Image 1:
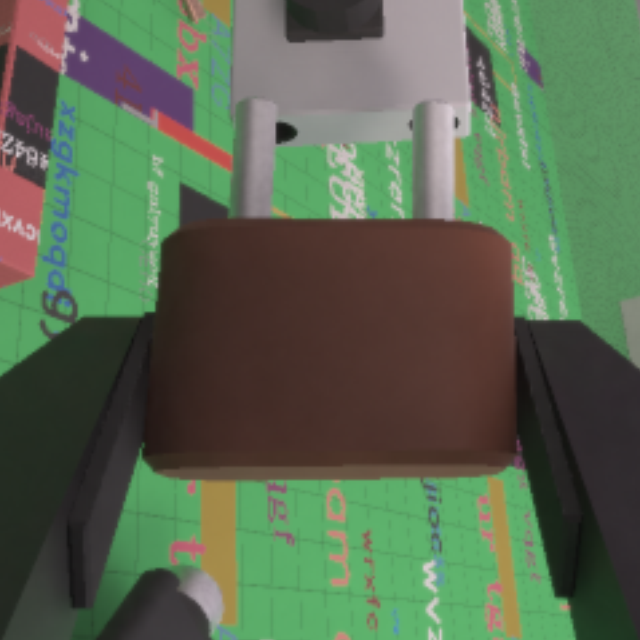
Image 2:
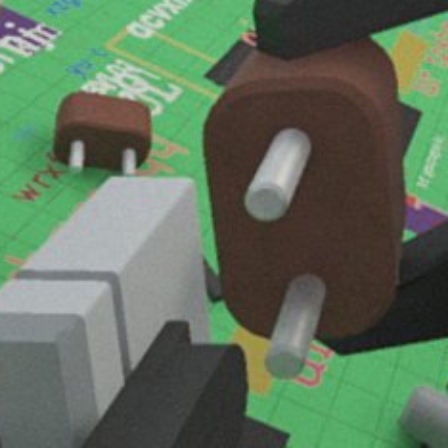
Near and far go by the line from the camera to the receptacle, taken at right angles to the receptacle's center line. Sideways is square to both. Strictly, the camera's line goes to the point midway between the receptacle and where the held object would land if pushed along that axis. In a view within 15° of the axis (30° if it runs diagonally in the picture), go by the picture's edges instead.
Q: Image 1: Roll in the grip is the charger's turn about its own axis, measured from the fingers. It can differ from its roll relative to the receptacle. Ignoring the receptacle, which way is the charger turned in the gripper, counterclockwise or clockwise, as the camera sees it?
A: It's turned counterclockwise in the gripper.

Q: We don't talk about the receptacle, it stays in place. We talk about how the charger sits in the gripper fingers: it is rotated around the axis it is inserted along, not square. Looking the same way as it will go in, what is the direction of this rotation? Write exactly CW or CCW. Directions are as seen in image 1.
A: CCW

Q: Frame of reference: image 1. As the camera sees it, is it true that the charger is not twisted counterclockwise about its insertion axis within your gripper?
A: No

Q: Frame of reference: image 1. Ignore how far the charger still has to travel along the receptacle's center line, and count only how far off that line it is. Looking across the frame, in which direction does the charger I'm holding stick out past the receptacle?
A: To the left.

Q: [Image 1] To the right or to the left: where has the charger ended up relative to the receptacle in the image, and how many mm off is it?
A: To the left, 1 mm

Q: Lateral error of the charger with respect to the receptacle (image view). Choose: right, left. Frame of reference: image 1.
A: Left

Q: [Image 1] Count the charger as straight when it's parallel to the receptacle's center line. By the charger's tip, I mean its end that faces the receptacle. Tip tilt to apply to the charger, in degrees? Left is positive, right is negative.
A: +3°

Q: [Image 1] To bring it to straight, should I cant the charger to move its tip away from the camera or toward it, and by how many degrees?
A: Tip away from the camera, 7°

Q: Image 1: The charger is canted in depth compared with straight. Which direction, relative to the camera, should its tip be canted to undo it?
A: Away from the camera

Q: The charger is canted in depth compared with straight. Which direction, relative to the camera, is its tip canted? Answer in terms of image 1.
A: Toward the camera

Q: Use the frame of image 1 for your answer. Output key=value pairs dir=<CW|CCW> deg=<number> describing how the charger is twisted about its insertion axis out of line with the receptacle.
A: dir=CW deg=3

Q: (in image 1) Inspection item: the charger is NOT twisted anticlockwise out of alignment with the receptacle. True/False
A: True

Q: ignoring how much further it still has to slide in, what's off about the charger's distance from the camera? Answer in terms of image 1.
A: it's too close

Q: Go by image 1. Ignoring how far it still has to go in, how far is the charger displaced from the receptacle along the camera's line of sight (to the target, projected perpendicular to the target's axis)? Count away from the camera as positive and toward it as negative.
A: -10 mm
